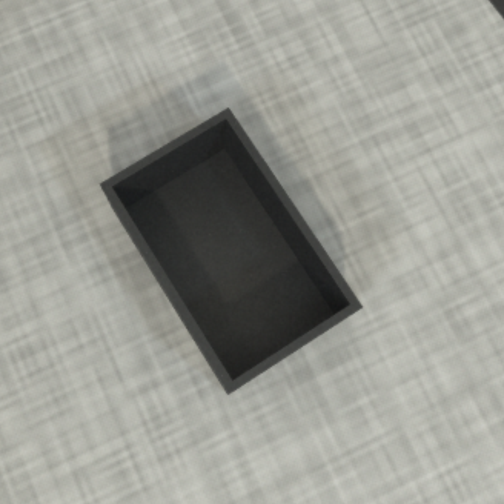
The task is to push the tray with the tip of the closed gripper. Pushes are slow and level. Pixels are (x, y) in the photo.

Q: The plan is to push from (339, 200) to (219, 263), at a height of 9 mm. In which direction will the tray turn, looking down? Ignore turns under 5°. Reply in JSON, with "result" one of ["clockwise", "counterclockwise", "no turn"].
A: {"result": "no turn"}
